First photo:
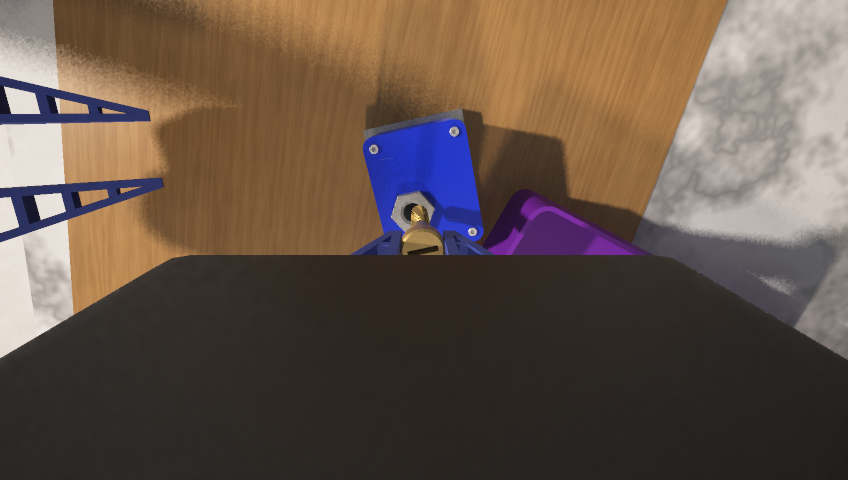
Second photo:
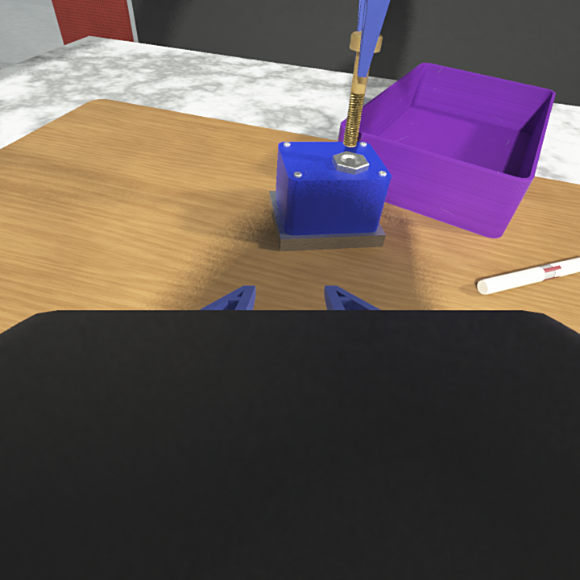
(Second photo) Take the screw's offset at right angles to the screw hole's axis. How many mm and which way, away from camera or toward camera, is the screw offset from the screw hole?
3 mm away from the camera.

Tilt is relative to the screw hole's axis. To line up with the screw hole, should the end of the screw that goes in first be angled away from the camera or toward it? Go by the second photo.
away

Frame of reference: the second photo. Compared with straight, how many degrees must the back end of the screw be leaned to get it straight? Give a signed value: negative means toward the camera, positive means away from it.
-1.6°

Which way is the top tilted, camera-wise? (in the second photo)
Away from the camera.

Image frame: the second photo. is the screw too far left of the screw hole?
yes
